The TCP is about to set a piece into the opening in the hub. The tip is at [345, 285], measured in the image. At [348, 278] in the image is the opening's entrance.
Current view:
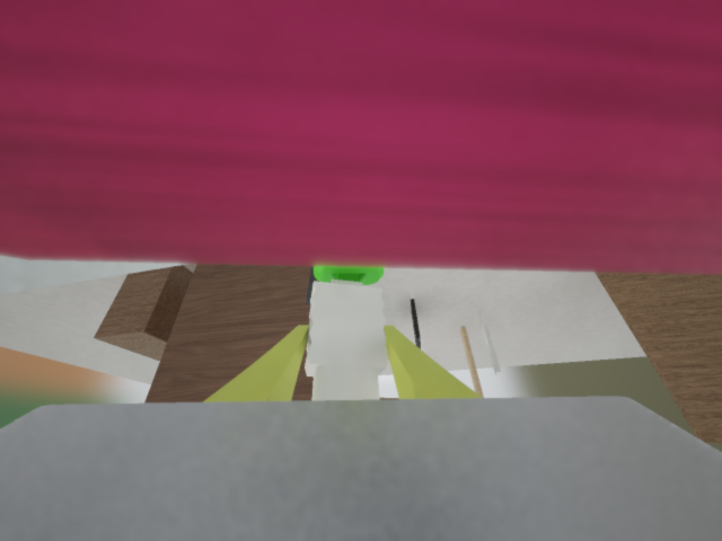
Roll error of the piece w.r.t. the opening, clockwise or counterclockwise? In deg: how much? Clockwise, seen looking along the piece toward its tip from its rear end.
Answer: 10 degrees clockwise
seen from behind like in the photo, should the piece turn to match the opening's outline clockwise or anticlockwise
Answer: anticlockwise
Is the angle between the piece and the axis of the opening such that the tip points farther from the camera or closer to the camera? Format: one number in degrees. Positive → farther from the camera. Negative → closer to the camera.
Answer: +3
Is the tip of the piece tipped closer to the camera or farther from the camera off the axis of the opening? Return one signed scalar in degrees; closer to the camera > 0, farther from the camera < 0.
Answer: -3
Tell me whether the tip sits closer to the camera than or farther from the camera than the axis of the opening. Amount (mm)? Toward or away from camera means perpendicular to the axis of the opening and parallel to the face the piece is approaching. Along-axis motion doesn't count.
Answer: 0 mm
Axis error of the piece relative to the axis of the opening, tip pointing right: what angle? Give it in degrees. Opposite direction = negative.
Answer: 0
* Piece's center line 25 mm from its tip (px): [345, 332]
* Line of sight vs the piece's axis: 56 degrees
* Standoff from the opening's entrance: 4 mm
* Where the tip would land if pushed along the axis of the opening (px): [345, 278]
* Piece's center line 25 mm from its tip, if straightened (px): [345, 333]
